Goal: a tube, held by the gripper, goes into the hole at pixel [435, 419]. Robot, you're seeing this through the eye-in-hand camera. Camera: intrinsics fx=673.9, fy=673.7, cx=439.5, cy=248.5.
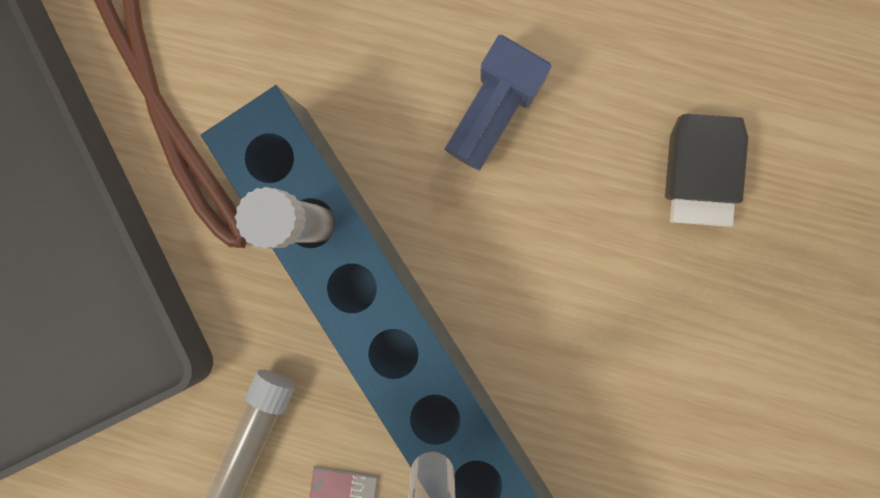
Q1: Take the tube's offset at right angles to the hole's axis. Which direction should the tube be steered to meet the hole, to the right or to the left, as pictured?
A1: It should be steered to the left.
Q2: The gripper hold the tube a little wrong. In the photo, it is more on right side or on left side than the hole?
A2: Right side
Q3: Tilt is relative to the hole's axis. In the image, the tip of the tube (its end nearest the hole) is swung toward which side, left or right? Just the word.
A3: left
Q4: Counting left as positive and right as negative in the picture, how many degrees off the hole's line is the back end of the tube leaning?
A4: -3°
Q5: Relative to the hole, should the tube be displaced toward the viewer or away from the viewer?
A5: Toward the viewer
